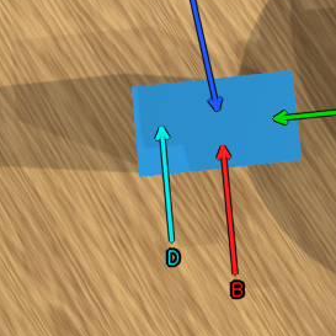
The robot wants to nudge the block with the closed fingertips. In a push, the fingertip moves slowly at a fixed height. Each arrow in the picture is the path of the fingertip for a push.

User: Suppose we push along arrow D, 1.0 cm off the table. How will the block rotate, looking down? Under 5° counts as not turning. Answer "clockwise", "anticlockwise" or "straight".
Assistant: clockwise

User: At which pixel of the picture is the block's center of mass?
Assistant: (220, 126)

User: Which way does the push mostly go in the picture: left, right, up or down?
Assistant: up

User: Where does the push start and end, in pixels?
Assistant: From (171, 240) to (161, 128)
